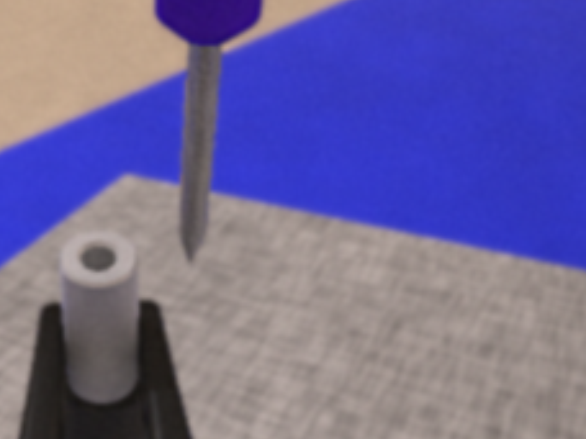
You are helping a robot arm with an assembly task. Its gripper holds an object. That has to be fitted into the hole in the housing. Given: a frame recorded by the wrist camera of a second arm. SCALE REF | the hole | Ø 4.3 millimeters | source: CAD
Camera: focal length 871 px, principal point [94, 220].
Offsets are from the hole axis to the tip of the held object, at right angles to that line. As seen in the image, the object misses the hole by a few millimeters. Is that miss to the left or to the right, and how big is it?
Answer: To the right, 10.8 mm

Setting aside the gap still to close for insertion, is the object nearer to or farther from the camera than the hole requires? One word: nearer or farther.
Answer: nearer

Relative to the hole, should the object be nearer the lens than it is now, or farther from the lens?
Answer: Farther
